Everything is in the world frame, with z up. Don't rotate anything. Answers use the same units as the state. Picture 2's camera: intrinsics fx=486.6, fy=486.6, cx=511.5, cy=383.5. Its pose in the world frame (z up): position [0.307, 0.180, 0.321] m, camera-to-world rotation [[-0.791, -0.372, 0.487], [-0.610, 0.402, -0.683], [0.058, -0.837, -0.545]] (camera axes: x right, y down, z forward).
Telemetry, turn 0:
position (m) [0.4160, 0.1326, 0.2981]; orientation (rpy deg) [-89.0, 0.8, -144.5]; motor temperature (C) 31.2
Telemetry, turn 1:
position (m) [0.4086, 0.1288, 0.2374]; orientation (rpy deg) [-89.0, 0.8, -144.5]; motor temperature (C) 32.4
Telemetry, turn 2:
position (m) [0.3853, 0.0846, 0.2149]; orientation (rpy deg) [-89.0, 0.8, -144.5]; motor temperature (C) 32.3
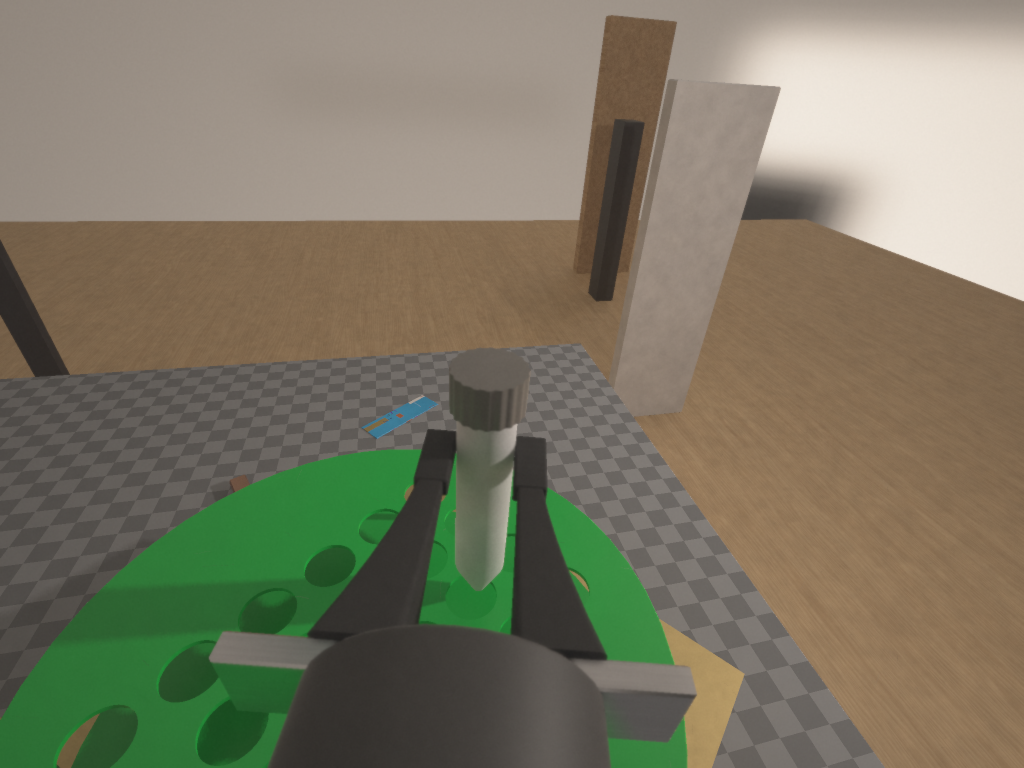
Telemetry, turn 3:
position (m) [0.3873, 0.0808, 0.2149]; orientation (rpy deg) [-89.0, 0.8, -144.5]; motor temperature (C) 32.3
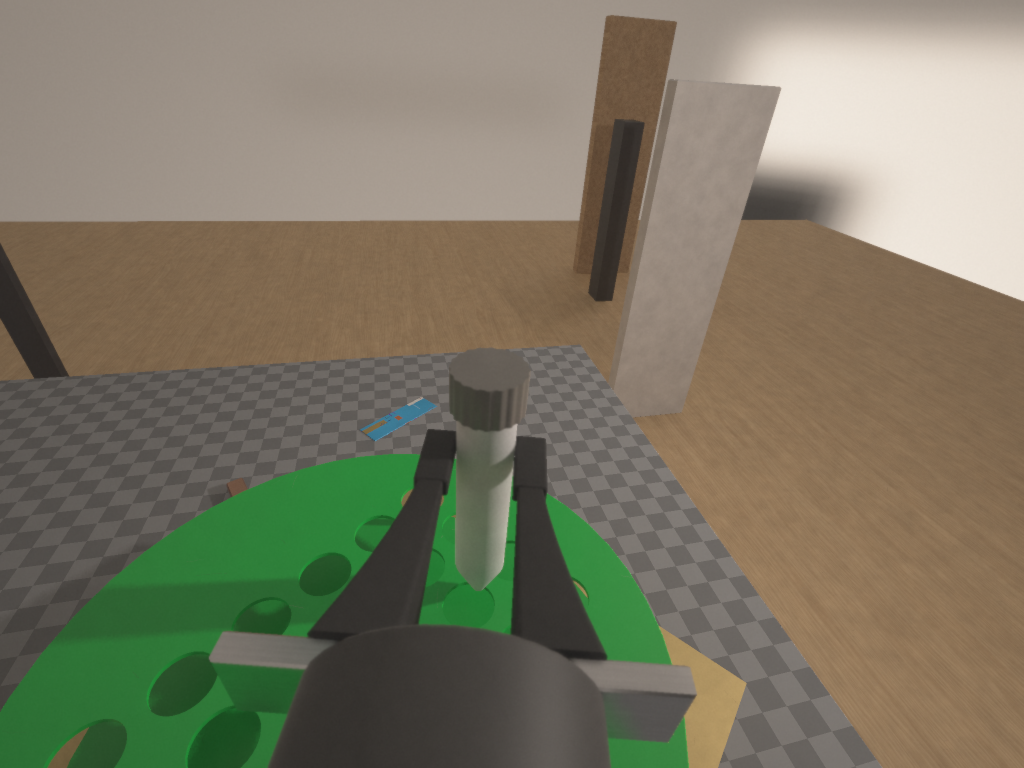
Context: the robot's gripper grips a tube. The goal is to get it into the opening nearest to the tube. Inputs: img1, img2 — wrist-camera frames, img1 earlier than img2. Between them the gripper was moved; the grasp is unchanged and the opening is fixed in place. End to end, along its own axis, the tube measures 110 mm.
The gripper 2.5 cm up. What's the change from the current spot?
[0.0000, 0.0000, 0.0250]
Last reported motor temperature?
32.3 C
